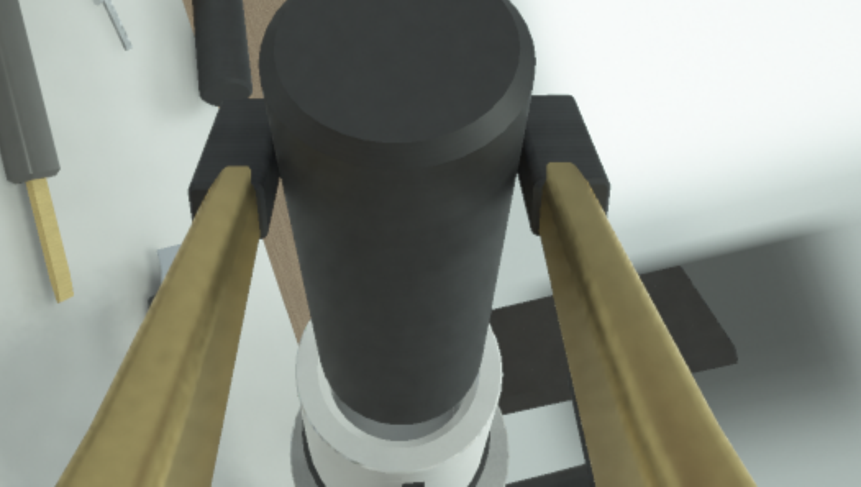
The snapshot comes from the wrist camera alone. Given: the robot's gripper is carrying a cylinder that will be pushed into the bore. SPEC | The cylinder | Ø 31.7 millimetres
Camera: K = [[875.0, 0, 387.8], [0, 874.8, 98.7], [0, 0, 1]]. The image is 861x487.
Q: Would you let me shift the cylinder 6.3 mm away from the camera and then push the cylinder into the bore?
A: Yes. It's already straight, so go ahead.
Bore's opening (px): [398, 364]
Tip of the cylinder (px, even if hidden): [400, 345]
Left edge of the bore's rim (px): [326, 361]
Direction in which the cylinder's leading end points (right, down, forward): [0.02, 0.61, 0.80]
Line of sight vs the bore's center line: 21.4°
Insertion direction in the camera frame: [-0.01, 0.62, 0.79]
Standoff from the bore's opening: 26.0 mm
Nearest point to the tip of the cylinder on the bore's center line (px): [400, 314]
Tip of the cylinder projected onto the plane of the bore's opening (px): [398, 392]
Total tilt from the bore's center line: 1.6°
